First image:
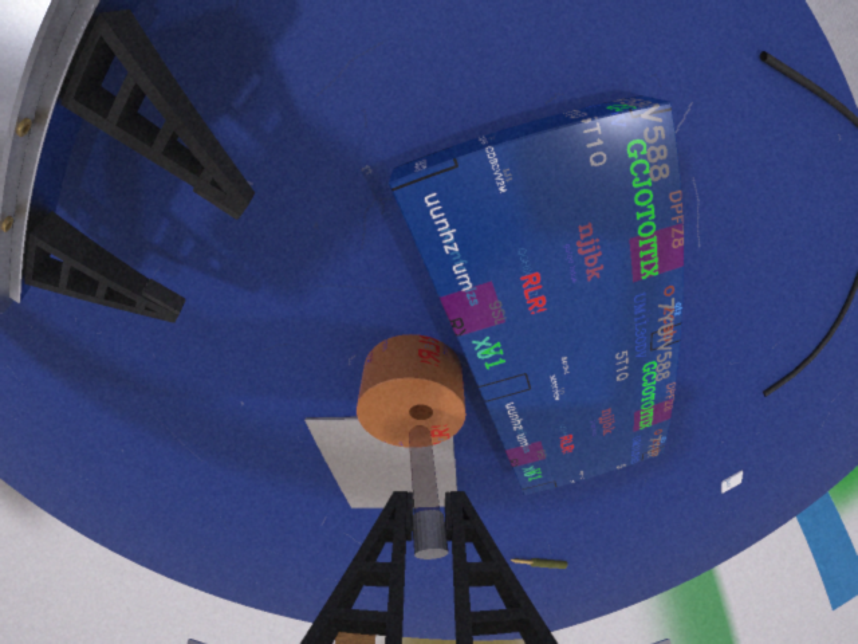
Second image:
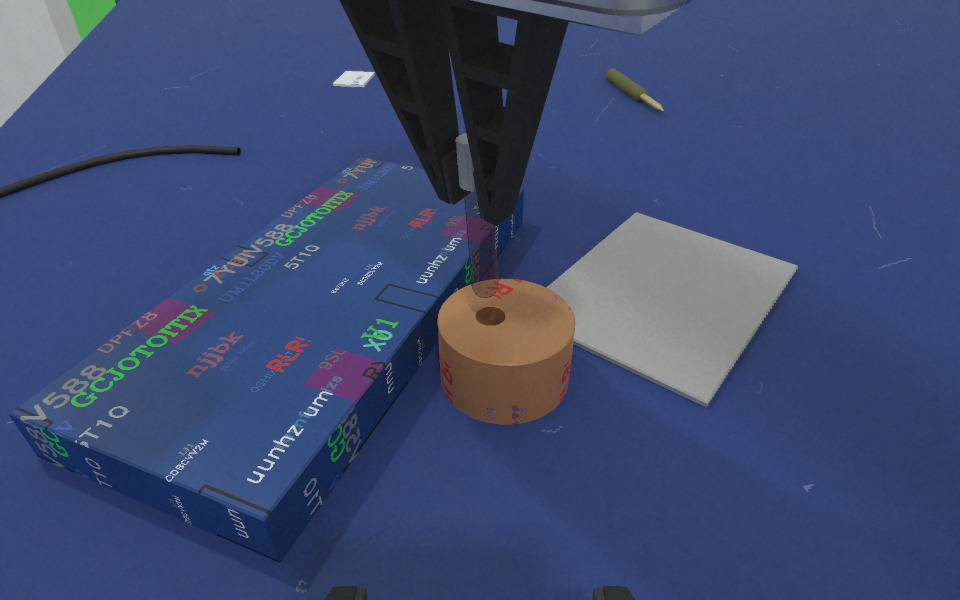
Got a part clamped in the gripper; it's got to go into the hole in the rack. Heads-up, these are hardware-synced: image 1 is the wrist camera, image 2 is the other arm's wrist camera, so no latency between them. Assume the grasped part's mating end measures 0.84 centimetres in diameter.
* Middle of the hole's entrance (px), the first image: (421, 412)
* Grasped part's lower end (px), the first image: (419, 427)
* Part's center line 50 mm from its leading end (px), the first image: (431, 551)
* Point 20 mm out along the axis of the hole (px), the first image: (420, 453)
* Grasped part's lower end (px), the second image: (485, 295)
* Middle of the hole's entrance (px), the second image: (490, 316)
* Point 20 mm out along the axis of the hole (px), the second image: (491, 265)
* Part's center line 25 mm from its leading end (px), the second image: (480, 224)
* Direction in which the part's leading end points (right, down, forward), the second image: [0.06, 0.83, 0.55]
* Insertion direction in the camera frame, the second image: [0.00, 0.80, 0.60]
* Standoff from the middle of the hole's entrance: 10.2 mm
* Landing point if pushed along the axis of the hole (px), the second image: (485, 320)
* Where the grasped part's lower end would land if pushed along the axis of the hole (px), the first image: (419, 407)

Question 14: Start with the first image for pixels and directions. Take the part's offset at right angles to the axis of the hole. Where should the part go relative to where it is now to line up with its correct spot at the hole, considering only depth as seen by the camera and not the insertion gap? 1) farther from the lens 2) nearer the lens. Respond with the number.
1

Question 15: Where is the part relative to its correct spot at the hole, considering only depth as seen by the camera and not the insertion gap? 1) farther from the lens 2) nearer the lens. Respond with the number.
2

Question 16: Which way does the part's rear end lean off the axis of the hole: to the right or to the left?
Right

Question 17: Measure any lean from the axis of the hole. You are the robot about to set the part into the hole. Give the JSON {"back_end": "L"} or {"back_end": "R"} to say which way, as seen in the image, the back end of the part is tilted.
{"back_end": "R"}

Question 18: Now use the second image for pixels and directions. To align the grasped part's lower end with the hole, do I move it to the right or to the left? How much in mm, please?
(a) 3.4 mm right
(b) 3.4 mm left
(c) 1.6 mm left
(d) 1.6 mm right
d

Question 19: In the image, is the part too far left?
Yes
